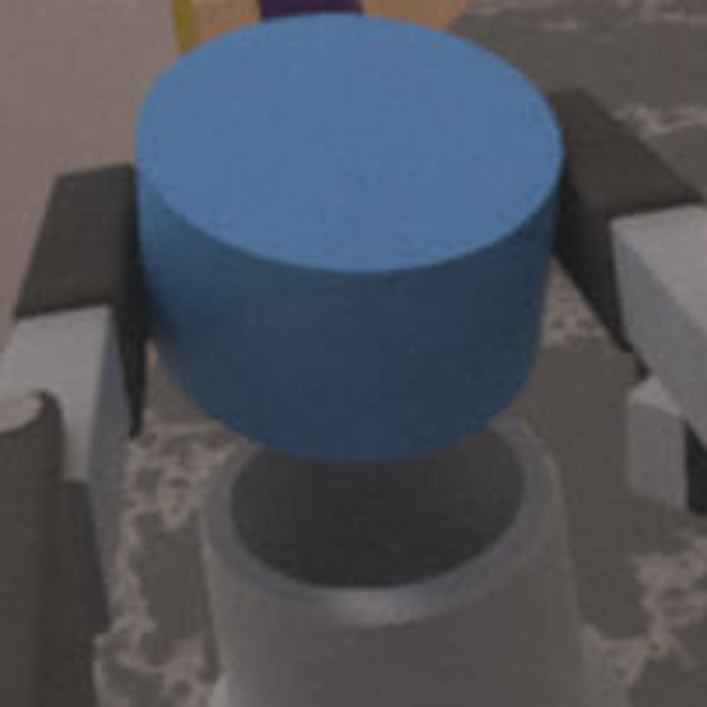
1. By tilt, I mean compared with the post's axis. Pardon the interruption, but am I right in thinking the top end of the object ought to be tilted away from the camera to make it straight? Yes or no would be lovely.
Yes
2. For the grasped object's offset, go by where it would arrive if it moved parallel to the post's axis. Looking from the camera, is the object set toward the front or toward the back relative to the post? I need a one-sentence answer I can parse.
It is set toward the back.
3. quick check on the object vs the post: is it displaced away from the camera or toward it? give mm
away from the camera, 8 mm
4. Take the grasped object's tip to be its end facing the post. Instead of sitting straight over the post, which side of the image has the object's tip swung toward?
Left
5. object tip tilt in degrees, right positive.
-8.0
